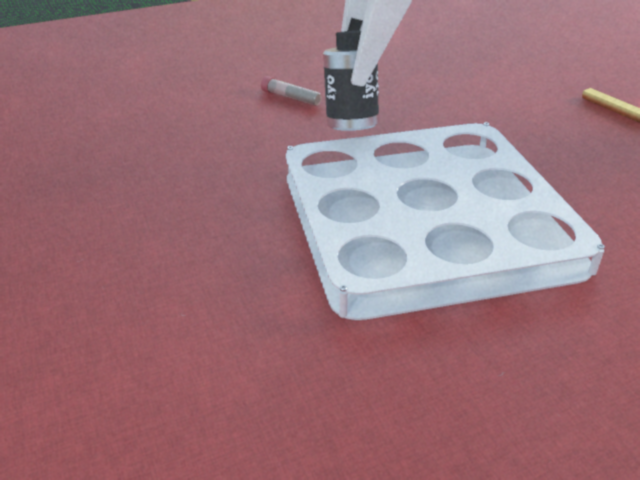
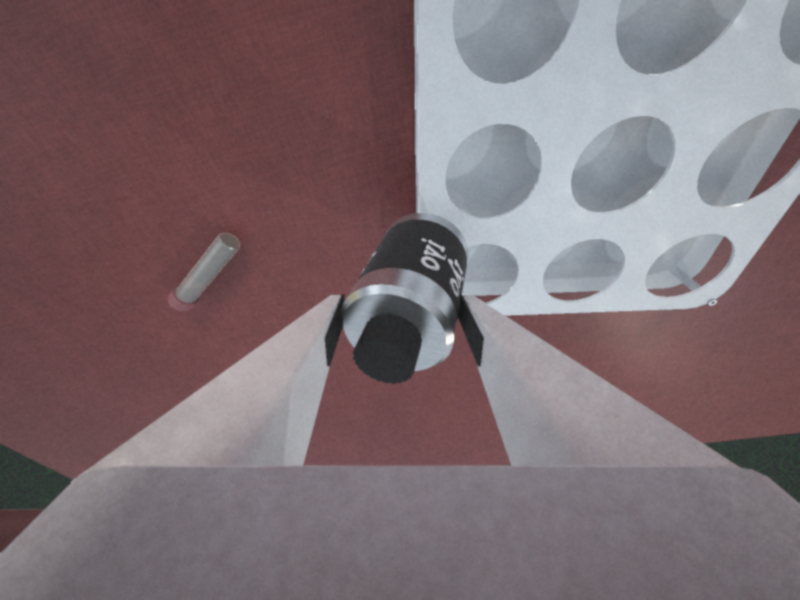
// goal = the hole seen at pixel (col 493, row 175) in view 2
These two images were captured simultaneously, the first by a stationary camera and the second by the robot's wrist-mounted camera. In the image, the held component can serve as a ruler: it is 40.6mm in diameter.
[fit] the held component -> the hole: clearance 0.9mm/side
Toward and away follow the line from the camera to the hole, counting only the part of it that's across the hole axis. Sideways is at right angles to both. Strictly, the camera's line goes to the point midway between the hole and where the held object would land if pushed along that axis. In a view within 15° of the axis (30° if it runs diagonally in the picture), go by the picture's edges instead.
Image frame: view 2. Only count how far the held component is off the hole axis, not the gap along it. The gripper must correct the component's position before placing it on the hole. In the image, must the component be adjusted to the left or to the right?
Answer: To the right
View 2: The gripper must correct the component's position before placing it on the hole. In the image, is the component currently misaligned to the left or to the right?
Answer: To the left
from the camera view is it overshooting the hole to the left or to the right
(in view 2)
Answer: to the left
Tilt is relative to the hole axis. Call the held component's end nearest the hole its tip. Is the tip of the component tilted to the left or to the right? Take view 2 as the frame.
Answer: The tip is tilted to the right.
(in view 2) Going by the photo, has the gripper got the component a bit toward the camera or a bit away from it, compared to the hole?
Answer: A bit away from the camera, 16.8 mm.
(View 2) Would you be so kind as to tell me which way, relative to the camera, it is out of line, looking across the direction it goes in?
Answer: Away from the camera
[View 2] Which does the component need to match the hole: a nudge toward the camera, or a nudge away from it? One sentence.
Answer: It needs a nudge toward the camera.
